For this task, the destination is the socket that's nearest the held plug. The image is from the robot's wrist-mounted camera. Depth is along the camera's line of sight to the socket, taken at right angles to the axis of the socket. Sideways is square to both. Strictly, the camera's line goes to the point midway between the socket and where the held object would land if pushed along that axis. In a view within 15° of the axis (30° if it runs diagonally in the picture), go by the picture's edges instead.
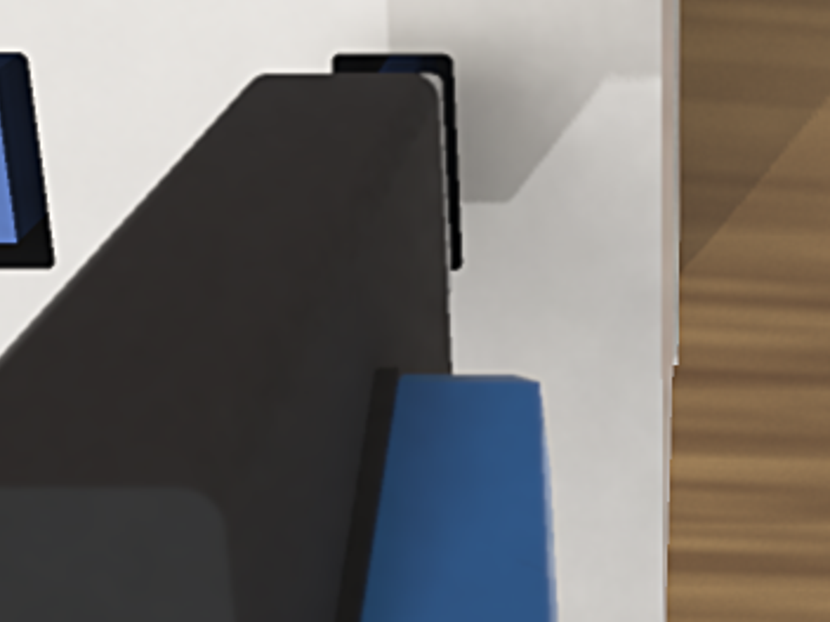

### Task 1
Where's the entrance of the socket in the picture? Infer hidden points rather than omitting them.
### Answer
(398,164)
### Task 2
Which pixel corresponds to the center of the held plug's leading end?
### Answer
(387,186)
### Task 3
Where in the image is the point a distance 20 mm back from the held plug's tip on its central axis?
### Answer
(313,329)
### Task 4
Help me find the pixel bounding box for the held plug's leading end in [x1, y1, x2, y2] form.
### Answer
[318, 73, 452, 294]
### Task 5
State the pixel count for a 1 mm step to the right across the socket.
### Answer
16.4
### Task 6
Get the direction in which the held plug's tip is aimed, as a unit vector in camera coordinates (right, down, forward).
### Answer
[-0.01, -0.32, 0.95]
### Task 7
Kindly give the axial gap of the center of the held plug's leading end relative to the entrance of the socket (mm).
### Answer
4.0 mm
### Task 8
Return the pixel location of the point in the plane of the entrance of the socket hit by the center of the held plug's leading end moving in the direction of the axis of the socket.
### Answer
(398,164)
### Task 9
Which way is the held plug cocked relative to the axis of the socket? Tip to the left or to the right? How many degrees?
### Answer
0 degrees
